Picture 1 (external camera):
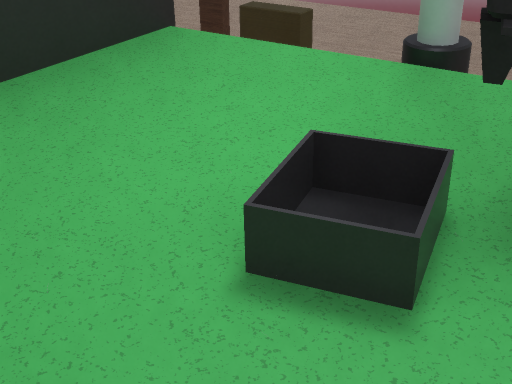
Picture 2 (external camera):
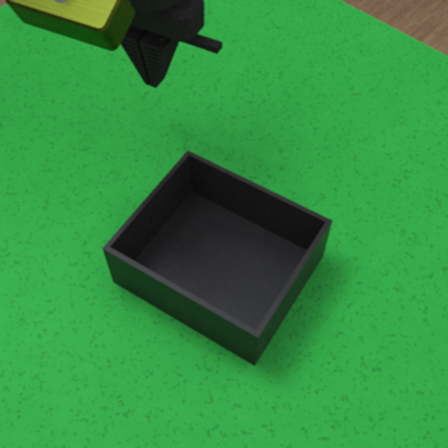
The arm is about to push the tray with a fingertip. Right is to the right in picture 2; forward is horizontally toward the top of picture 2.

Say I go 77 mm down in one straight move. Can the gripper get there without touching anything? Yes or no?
Yes
